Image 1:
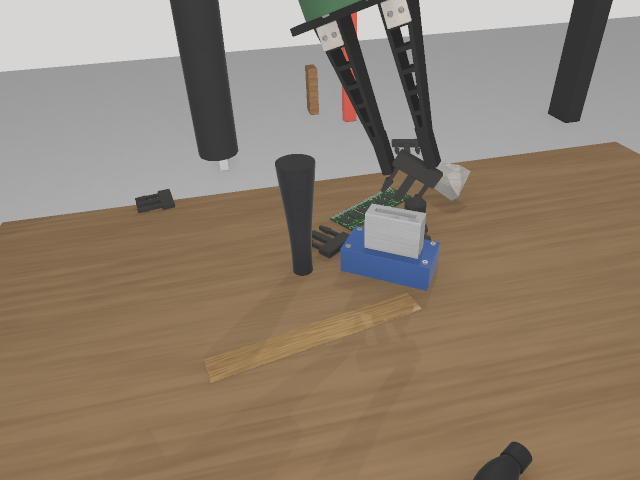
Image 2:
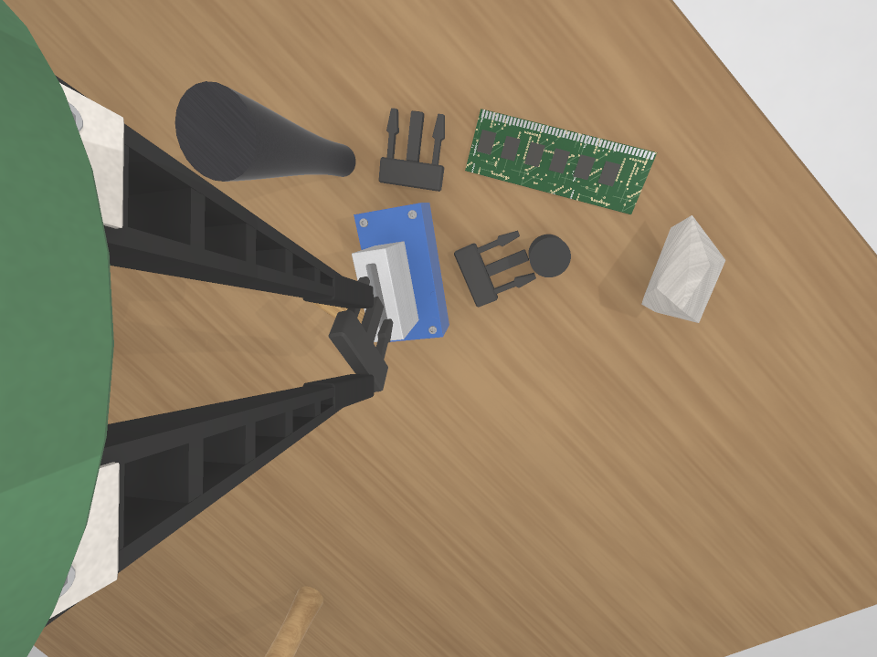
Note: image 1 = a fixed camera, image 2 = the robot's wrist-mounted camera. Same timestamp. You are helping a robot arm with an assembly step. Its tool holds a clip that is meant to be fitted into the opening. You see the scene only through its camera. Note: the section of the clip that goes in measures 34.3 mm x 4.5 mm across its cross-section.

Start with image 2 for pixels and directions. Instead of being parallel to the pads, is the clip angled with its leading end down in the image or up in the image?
Up
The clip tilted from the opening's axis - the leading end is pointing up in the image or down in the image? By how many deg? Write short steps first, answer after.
Leading end at [377, 301]
30 mm back along its center line: [362, 347]
If it were straight, that would be at [352, 319]
The difference has a component of 29.8 px down in the image
At about 2.24 px/mm, that's 29.8 / 2.24 = 13.3 mm
Its tail end leans asin(13.3 / 30) = 26° that way, so its leading end points up in the image
Answer: Up, 26°
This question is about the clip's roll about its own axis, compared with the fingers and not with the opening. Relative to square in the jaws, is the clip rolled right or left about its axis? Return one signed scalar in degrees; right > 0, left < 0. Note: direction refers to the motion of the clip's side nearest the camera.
-12
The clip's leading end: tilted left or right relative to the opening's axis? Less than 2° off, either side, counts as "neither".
Left
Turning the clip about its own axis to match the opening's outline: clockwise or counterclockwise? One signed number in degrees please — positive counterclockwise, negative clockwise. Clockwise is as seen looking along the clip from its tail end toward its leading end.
-5
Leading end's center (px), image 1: [397, 198]
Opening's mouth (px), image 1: [395, 213]
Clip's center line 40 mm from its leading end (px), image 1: [421, 162]
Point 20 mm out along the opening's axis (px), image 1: [396, 192]
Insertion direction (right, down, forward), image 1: [0.04, 0.83, 0.56]
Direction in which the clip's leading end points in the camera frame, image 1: [-0.38, 0.65, 0.66]
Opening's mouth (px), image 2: [377, 297]
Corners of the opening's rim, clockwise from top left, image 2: [365, 264], [375, 262], [389, 329], [379, 330]
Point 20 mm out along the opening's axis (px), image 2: [363, 308]
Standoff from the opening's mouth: 11.5 mm
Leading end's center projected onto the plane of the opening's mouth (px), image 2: [384, 296]
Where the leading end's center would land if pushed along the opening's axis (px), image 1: [396, 210]
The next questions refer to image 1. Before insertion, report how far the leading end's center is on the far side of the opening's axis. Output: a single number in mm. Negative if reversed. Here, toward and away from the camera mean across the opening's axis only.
3.8
